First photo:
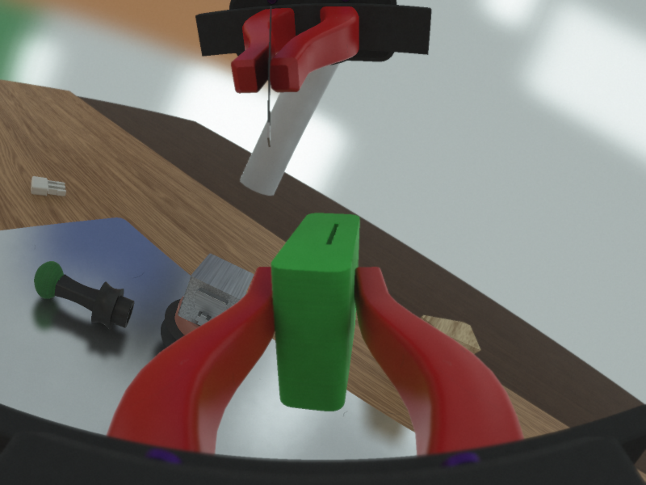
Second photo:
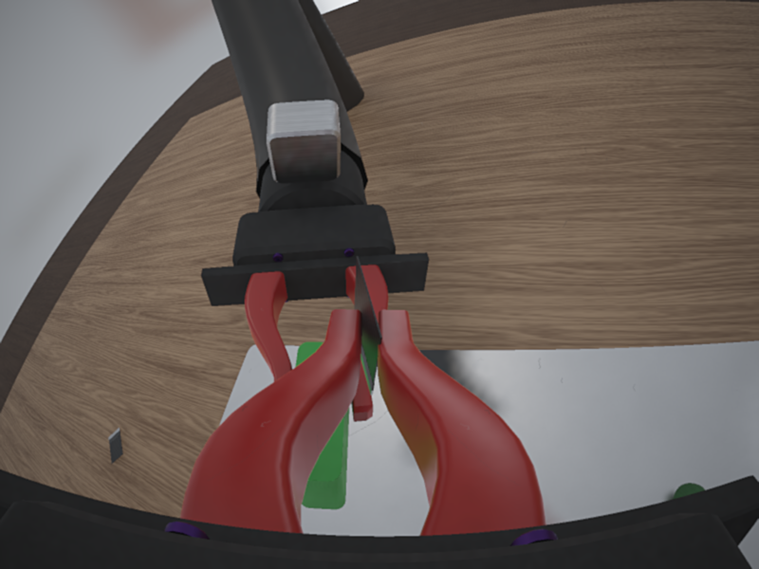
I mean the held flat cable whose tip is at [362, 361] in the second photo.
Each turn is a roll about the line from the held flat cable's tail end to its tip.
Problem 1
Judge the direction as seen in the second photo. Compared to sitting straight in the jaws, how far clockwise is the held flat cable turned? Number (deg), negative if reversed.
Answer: -15
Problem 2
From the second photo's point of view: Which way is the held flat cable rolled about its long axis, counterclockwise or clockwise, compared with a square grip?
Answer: Counterclockwise
